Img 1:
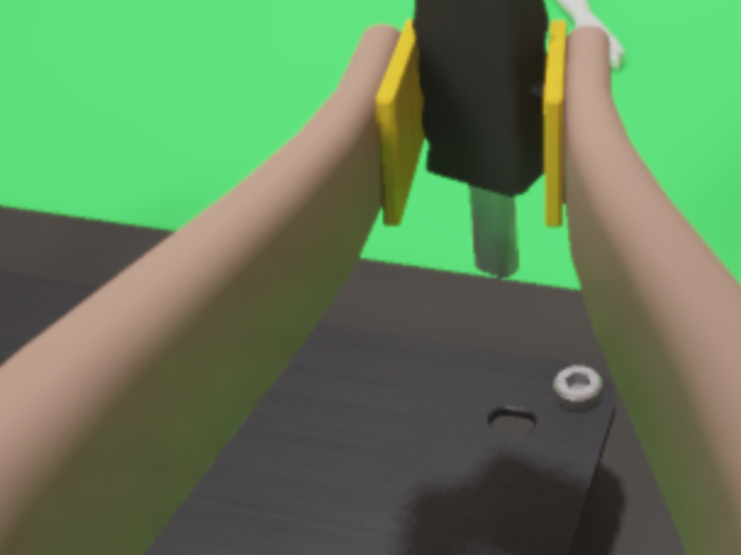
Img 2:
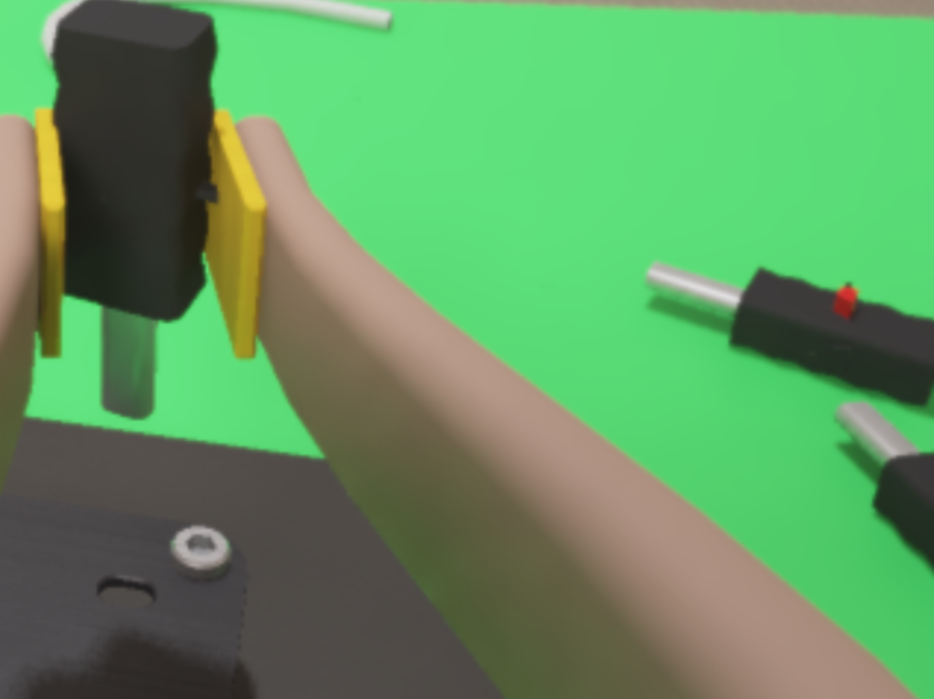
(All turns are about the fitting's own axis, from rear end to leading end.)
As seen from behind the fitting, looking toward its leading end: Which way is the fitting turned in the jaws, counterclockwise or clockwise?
clockwise
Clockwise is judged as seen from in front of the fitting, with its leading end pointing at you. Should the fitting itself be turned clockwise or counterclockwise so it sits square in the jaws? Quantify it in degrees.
clockwise, 28°
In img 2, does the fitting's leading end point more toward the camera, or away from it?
away
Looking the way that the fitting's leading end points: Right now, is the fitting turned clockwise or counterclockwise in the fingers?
clockwise
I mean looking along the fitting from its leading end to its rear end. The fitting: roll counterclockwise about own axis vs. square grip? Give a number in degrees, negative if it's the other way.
28
